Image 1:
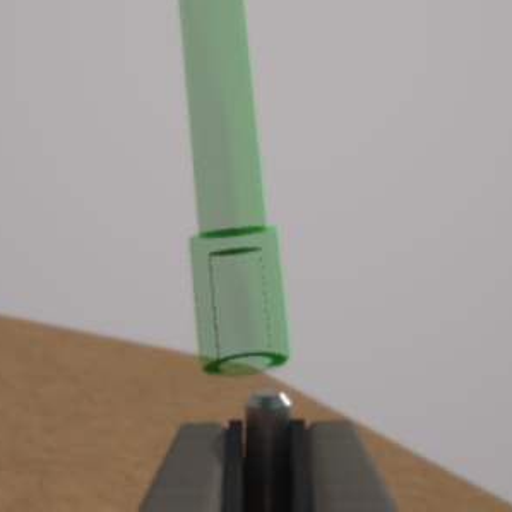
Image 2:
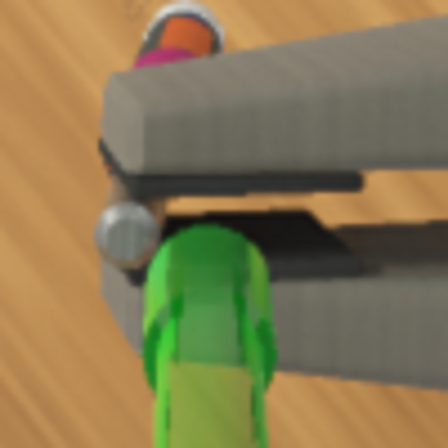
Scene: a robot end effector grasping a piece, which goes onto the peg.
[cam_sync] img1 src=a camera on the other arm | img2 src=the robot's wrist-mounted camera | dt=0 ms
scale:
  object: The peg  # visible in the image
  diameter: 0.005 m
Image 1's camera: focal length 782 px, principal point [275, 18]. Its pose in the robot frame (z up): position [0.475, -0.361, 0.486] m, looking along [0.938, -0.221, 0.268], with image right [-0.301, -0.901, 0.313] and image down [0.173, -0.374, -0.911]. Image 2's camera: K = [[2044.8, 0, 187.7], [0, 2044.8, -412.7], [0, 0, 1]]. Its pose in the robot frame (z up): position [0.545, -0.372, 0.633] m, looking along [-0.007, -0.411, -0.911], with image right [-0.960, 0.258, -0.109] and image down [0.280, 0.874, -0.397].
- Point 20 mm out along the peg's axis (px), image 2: [105, 307]
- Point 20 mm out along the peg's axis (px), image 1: [268, 202]
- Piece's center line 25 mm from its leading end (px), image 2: [211, 432]
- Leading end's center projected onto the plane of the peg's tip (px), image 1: [245, 409]
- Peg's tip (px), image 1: [267, 392]
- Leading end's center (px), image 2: [208, 286]
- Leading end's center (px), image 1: [245, 363]
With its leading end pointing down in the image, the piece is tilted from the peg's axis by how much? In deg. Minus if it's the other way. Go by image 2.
-6
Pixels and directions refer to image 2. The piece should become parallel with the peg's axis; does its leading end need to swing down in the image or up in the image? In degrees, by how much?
Down, 6°
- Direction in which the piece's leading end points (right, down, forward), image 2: [0.00, -0.02, 1.00]
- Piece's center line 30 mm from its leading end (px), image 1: [217, 70]
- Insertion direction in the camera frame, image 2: [0.04, 0.09, 1.00]
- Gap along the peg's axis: 4 mm
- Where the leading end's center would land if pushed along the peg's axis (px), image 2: [209, 271]
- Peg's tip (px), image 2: [126, 239]
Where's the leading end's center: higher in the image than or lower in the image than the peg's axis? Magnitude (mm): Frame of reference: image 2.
Lower, 2 mm
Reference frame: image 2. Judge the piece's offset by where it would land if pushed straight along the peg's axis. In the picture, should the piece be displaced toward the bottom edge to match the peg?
No
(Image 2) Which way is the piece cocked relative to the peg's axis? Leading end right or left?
Left
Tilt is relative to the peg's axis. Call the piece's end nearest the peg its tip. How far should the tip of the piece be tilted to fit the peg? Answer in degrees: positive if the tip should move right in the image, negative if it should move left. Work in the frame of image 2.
+2°
